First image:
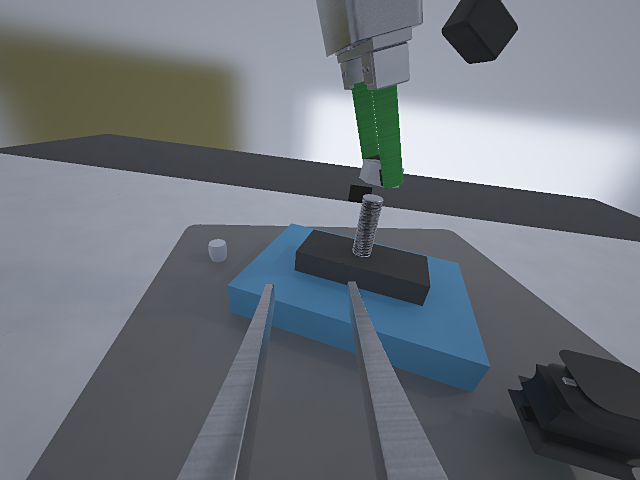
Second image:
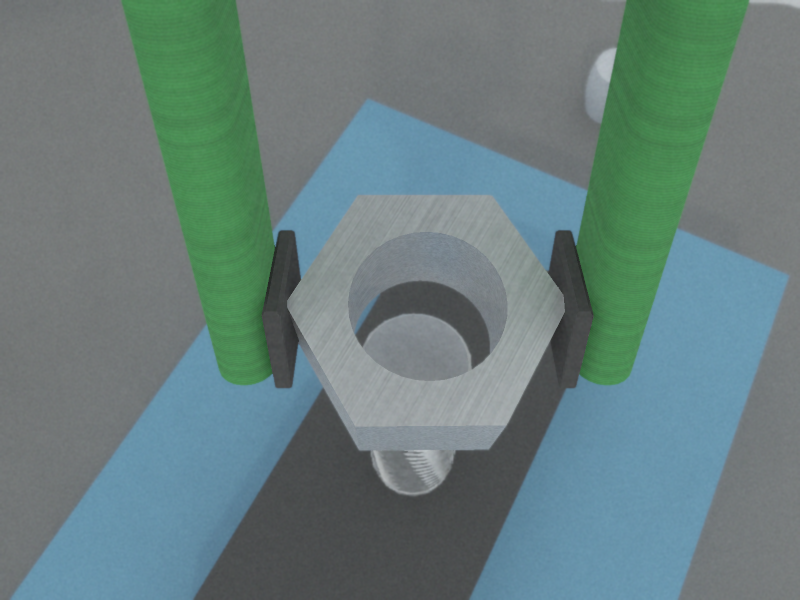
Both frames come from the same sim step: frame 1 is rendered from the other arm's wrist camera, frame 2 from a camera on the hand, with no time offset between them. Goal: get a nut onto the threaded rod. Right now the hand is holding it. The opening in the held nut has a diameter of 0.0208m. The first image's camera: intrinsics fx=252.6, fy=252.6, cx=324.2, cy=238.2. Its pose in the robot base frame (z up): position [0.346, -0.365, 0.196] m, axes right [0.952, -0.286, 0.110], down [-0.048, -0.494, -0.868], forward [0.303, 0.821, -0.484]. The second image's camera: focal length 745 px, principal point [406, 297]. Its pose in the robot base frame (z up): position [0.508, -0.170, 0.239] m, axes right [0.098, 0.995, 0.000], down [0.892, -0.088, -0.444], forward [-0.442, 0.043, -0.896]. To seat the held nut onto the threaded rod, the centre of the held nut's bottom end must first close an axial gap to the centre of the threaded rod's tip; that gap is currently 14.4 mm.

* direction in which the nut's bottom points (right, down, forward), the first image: [-0.19, 0.88, 0.44]
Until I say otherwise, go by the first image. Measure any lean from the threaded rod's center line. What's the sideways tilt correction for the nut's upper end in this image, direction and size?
Left, 4°
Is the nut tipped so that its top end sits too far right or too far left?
right
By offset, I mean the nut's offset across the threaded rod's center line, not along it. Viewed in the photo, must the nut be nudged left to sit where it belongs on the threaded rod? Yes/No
Yes
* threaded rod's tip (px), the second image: [415, 363]
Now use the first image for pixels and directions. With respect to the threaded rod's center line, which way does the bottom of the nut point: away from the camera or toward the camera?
toward
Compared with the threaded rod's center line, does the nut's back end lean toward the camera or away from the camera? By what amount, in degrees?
away, 4°
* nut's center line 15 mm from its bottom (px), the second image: [427, 308]
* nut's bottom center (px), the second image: [421, 343]
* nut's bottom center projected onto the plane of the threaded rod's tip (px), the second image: [420, 377]
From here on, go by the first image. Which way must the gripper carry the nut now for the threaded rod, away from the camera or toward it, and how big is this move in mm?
Toward the camera, 1.8 mm.
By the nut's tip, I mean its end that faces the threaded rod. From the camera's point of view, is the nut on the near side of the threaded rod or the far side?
The far side.
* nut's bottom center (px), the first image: [378, 182]
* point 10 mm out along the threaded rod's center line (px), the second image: [415, 340]
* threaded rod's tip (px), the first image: [373, 197]
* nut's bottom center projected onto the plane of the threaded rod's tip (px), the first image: [375, 197]
